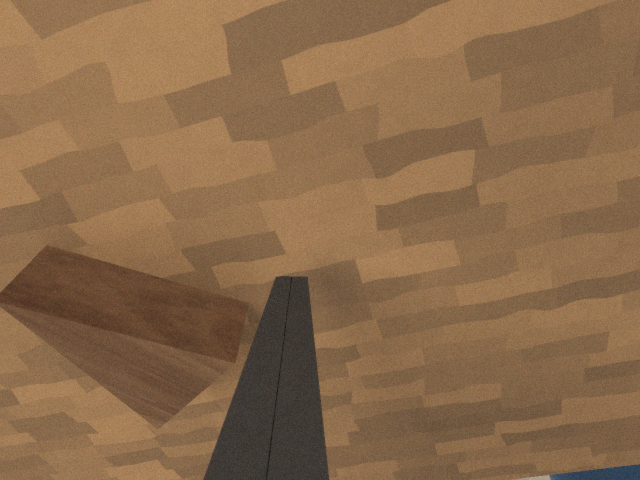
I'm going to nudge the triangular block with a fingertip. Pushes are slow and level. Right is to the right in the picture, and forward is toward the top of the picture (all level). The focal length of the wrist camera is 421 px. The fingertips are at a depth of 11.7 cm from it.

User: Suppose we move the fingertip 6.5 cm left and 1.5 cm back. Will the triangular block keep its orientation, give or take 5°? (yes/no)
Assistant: no
